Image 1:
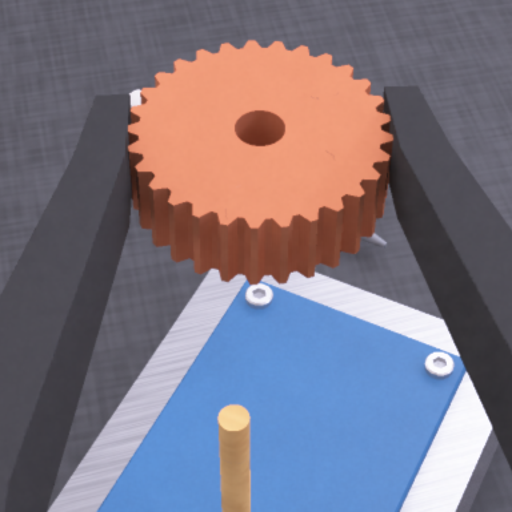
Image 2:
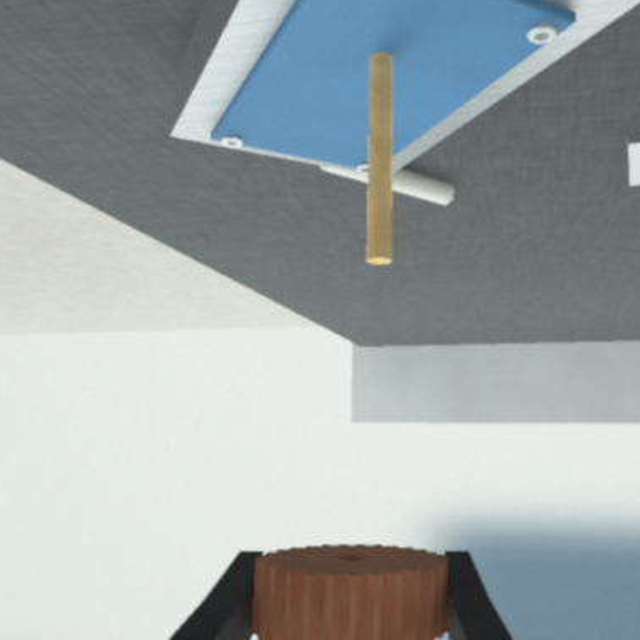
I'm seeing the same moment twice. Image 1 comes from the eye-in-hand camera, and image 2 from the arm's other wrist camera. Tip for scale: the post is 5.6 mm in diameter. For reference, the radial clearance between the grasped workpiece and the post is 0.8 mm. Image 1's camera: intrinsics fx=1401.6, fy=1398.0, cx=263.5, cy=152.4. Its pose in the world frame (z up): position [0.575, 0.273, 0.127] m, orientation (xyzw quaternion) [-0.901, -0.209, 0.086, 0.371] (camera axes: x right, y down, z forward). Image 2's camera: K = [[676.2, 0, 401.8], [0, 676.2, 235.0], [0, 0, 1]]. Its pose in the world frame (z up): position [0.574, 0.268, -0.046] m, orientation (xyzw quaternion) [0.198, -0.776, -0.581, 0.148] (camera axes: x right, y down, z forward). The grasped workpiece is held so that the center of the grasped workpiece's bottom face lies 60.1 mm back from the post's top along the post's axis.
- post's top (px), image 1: (233, 417)
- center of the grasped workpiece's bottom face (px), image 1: (259, 185)
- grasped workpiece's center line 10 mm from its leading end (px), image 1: (259, 137)
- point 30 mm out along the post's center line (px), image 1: (231, 312)
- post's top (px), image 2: (379, 261)
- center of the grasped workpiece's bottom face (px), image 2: (352, 557)
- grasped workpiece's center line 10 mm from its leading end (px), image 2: (351, 614)
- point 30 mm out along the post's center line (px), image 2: (377, 400)
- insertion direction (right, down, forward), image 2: [0.00, -0.96, 0.28]
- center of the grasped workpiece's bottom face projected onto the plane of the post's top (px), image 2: (358, 260)
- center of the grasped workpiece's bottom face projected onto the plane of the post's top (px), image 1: (259, 417)
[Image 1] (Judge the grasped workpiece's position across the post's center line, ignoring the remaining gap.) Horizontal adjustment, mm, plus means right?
-4.6 mm
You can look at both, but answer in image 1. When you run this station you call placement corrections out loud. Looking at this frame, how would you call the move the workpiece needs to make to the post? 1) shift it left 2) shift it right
1
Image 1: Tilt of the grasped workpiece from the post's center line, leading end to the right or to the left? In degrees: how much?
1° left
